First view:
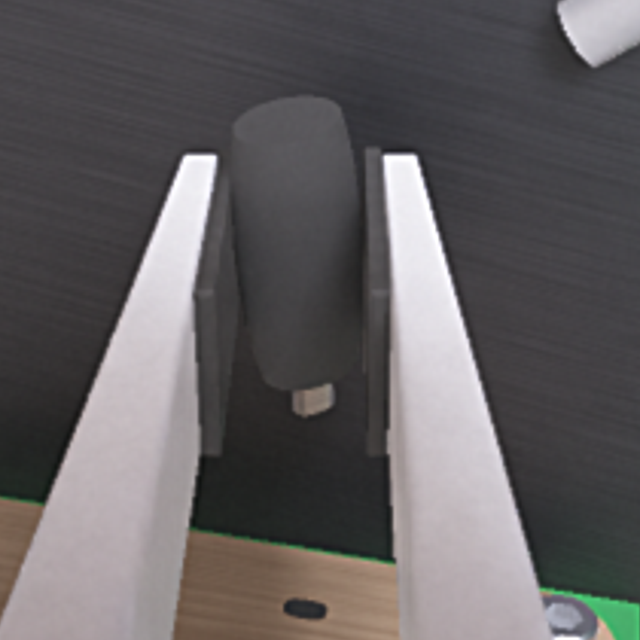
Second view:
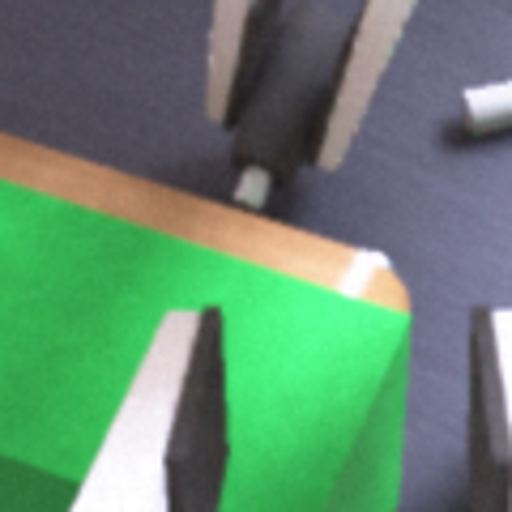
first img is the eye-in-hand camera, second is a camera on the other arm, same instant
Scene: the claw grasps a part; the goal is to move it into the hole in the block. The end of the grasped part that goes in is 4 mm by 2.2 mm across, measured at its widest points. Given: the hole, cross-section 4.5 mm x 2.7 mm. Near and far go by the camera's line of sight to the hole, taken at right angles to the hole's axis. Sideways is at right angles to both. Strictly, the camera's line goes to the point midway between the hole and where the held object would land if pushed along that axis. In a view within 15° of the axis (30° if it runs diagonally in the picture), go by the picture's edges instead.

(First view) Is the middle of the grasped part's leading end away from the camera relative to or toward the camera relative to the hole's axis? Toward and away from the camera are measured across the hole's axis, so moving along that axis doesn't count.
away

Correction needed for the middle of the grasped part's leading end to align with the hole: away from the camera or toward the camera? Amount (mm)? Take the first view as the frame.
toward, 4.7 mm

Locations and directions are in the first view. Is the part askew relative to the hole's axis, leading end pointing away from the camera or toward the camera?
away

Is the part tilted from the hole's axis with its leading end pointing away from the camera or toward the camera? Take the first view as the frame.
away

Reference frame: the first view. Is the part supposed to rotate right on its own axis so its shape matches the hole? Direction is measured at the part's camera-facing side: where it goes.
no

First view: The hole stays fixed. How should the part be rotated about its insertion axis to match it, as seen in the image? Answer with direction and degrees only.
clockwise 35 degrees

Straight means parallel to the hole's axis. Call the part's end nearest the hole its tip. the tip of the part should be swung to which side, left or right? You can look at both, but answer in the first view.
left

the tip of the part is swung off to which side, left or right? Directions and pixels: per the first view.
right

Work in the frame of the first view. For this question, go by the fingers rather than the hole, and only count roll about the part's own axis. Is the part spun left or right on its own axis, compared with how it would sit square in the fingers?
right
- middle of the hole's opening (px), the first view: (305, 609)
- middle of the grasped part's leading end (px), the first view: (313, 405)
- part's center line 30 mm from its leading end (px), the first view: (289, 141)
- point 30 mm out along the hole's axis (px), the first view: (313, 347)
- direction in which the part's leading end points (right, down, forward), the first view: [0.06, 0.82, 0.57]
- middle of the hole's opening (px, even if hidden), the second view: (184, 302)
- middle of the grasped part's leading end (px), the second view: (246, 205)
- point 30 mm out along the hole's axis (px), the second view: (277, 137)
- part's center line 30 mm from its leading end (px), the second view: (316, 29)
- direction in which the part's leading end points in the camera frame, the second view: [-0.31, 0.88, -0.35]
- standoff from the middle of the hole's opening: 20.7 mm
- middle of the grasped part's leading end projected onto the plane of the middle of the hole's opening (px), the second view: (182, 321)
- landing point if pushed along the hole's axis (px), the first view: (308, 576)
